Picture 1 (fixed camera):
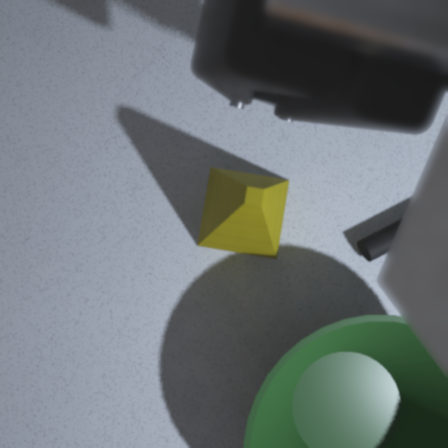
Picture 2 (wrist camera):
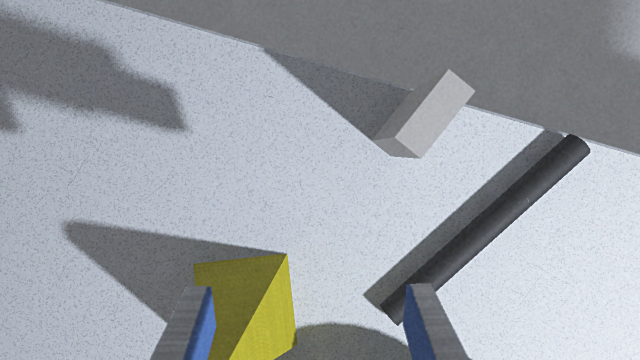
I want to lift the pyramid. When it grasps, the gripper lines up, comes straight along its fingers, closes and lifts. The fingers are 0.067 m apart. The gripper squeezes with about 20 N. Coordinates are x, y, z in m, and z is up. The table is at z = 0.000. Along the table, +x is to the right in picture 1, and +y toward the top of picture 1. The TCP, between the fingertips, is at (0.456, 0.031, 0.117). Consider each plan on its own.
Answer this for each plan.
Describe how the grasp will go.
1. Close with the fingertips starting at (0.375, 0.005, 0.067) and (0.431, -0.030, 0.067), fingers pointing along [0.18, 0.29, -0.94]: It slips out as the fingers close.
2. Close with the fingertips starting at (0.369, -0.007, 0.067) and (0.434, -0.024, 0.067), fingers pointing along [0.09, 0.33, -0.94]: It slips out as the fingers close.
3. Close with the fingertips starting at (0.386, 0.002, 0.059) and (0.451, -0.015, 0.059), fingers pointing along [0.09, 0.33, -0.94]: It's held firmly, and lifts cleanly.
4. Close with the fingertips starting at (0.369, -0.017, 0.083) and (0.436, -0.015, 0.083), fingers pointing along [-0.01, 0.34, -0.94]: The fingers miss it, and close on air.
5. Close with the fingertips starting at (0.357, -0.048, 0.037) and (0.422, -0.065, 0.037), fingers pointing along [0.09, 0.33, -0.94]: A finger hits the bowl on the way in.
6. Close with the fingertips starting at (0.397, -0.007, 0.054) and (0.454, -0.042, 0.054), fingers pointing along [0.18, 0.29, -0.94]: A finger hits the pyramid on the way in.
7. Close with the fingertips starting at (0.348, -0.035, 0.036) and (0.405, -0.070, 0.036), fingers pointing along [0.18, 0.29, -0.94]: The fingers miss it, and close on air.
